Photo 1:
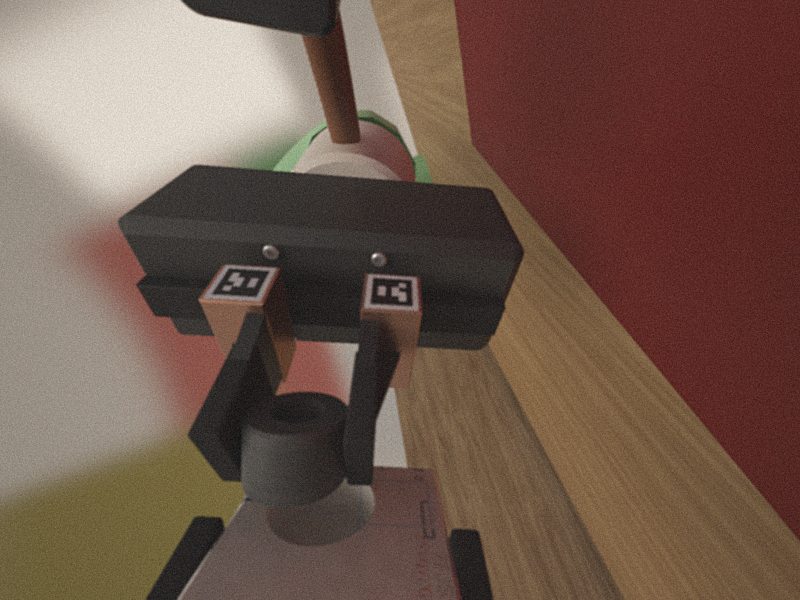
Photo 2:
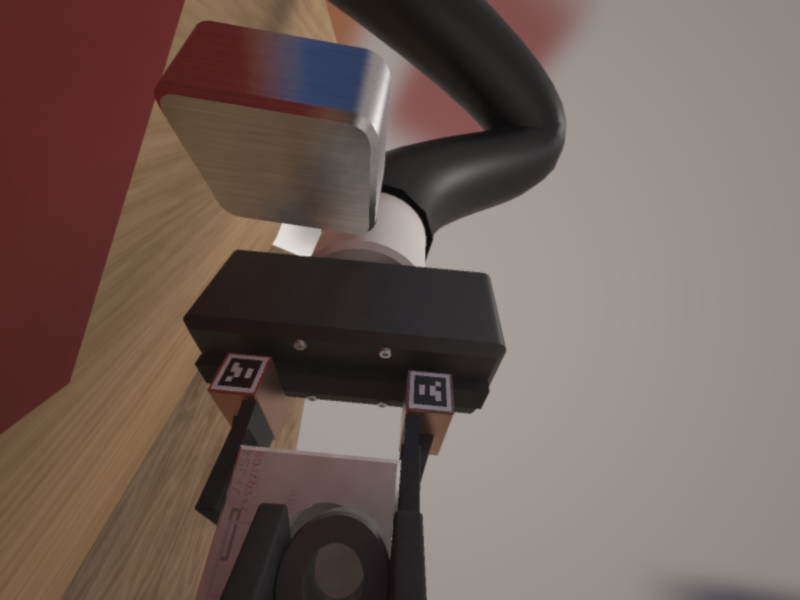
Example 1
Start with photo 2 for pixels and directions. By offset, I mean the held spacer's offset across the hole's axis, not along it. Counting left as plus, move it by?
7 mm
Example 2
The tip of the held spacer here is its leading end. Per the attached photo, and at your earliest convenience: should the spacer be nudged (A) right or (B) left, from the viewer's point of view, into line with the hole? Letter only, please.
B
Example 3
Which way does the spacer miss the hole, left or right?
right
